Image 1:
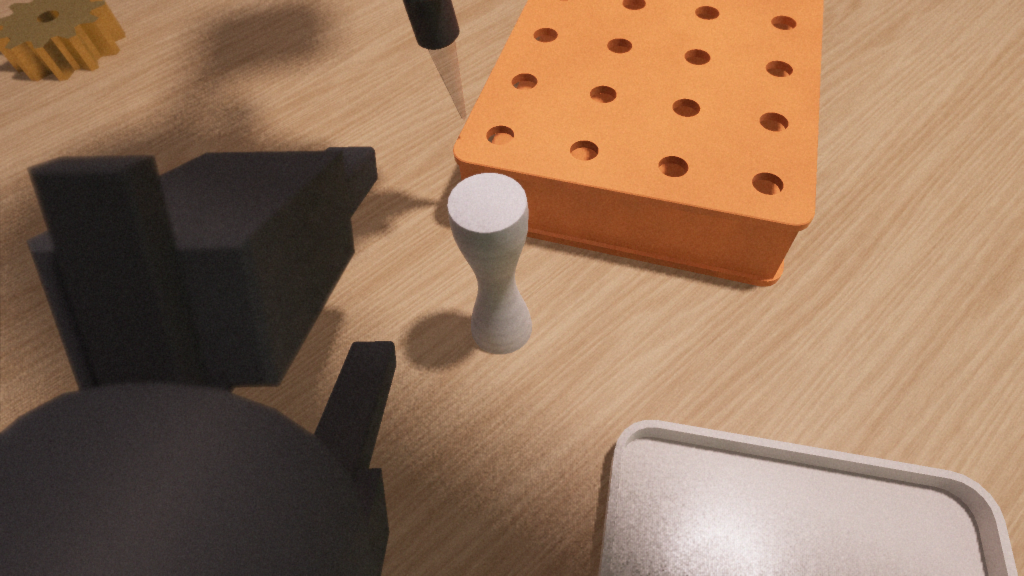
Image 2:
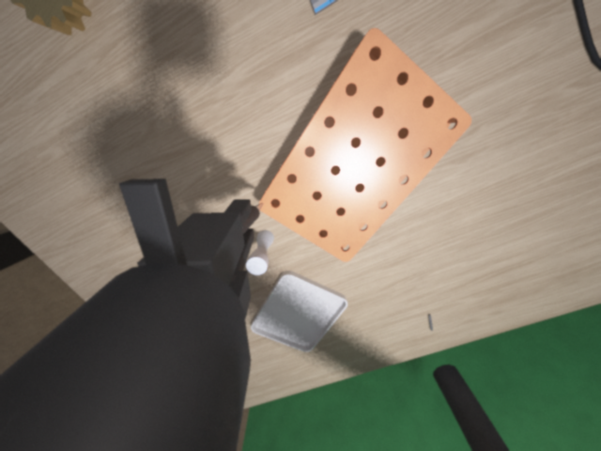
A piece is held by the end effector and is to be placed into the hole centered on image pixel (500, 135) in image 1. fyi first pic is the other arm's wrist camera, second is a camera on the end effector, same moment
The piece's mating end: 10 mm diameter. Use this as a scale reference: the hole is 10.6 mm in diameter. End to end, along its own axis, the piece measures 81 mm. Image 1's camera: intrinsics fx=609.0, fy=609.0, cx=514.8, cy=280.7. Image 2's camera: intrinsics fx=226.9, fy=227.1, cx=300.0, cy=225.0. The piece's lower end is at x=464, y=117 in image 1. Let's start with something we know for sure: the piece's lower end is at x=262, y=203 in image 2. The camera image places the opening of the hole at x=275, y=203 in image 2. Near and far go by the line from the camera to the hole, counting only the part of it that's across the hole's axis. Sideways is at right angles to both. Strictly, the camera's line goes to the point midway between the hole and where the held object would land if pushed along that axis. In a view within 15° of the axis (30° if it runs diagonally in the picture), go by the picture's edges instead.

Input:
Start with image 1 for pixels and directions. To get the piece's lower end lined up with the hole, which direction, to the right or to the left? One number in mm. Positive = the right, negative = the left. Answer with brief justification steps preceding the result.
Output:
Tip at x=464, y=117, hole at x=500, y=135
Gap along the axis ≈ 9.5 mm
Pushed straight in, it lands at x=466, y=137
Its miss has a component of 33.4 px to the left
Scale that way ≈ 2.64 px/mm
Offset = 33.4 / 2.64 = 12.7 mm
Final answer: +12.7

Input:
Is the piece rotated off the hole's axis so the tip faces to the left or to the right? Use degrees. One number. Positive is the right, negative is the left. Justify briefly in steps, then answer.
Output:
Tip at x=464, y=117
30 mm back along its center line: x=441, y=46
If it were straight, that would be at x=454, y=45
The difference has a component of 12.5 px to the left
At about 3.07 px/mm, that's 12.5 / 3.07 = 4.1 mm
Its tail end leans asin(4.1 / 30) = 8° that way, so its tip points to the right
Final answer: +8
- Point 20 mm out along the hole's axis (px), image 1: x=496, y=91
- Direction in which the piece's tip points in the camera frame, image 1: [0.18, 0.56, 0.81]
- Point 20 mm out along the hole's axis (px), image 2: x=273, y=209
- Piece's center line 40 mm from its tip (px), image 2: x=250, y=214
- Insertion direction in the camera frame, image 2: [0.00, -0.39, 0.92]
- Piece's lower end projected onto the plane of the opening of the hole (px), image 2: x=264, y=200
